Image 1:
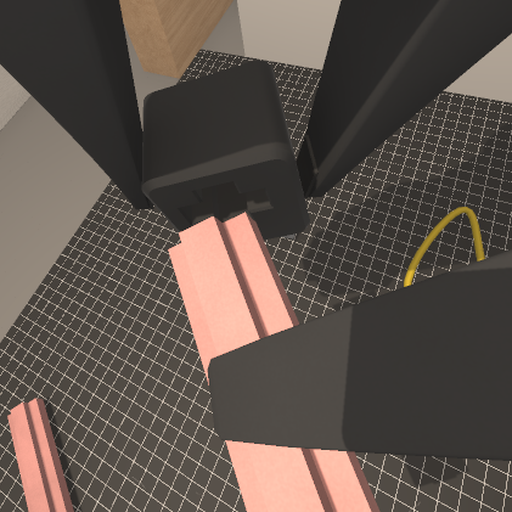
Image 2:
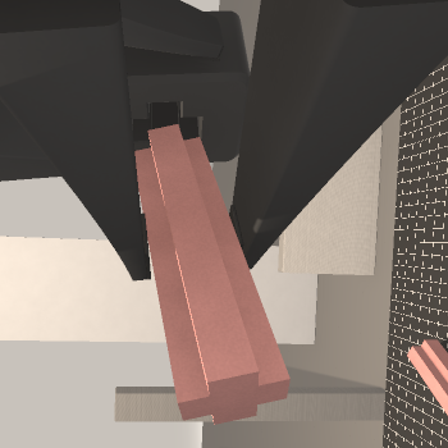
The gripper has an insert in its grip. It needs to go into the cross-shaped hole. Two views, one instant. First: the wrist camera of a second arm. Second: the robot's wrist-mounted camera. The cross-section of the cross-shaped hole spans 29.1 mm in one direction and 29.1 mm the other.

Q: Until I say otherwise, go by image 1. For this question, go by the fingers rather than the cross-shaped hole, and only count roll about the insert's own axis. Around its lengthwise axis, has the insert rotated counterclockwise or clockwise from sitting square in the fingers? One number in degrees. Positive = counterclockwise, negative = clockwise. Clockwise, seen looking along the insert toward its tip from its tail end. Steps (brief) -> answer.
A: Across its tip, its midline runs from [176, 253] to [250, 217]
Square in the fingers, that would run from [174, 252] to [252, 218]
So it's rolled about 6° counterclockwise
So: 6
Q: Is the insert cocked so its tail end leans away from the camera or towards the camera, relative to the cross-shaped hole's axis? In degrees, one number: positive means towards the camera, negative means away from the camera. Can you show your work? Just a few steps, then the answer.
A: If it were straight, the insert would be seen about 64° from end-on
It's seen about 69° from end-on
Its tail end leans 69 - 64 = 5° away from the camera, so its tip points towards the camera
So: -5
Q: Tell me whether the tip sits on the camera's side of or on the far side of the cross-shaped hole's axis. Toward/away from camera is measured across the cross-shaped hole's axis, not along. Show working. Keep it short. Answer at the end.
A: Image 1: tip at [212, 235], cross-shaped hole at [226, 208]
Image 2: tip at [167, 156], cross-shaped hole at [165, 130]
Let g be the gap along the axis, d the offset away from image 1's camera, and s the offset to the right in image 1
s ≈ -5.6 mm
In image 1 it looks 8.8 mm out along the axis: 0.87 g + 0.49 d + 0.01 s = 8.8
In image 2 it looks 0.6 mm across the axis (right is positive): 0.97 d + 0.25 s = 0.6
Solving: g = 9.0 mm, d = 2.1 mm
So: Far side
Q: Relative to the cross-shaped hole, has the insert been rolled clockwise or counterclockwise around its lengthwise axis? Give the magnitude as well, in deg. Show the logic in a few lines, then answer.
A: Across its tip, its midline runs from [176, 253] to [250, 217]
Matched to the cross-shaped hole, that would run from [174, 252] to [251, 218]
So it's rolled about 6° counterclockwise
So: Counterclockwise, 6 degrees
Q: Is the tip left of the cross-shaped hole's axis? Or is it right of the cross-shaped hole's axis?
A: Left
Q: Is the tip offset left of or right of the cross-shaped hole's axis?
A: Left
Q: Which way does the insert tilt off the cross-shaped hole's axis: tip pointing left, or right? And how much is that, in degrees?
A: Left, 14 degrees
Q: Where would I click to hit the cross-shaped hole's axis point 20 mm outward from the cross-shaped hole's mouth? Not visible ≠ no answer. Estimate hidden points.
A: [232, 262]
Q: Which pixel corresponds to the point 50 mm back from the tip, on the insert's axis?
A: [270, 393]
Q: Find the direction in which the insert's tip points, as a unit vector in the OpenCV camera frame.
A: [-0.30, -0.83, 0.48]
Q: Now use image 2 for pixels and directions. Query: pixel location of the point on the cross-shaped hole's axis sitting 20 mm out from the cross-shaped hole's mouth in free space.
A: [166, 167]
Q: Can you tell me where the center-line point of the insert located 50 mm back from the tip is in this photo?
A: [190, 240]
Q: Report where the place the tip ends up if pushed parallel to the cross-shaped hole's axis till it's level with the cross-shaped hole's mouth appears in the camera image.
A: [167, 140]
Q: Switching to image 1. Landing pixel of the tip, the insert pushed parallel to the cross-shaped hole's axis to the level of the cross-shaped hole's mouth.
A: [210, 212]
